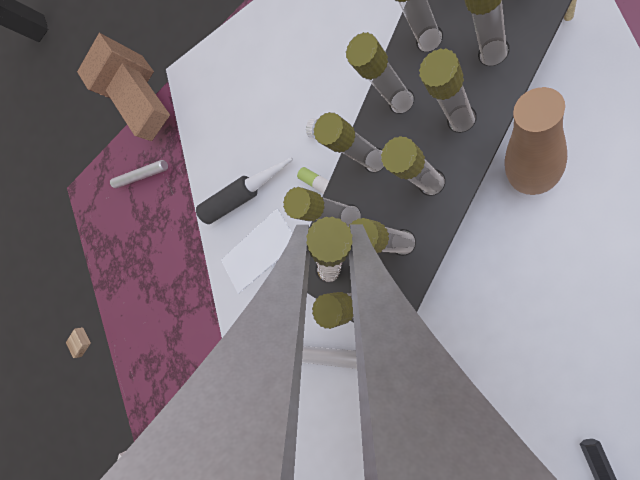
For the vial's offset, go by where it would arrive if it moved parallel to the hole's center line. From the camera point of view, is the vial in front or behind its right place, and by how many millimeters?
In front, 4.6 mm

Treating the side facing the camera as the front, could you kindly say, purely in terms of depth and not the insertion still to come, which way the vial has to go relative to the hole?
Toward the back

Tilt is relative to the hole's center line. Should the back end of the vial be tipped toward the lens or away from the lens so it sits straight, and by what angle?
Away from the lens, 28°

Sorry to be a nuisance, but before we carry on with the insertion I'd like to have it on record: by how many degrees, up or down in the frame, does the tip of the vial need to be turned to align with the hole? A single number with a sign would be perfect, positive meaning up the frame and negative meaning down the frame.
+6°

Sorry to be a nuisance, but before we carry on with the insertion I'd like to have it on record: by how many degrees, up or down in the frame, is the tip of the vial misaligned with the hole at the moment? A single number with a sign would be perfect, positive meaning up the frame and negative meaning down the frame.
-6°

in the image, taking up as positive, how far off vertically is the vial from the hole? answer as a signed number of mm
-1.1 mm
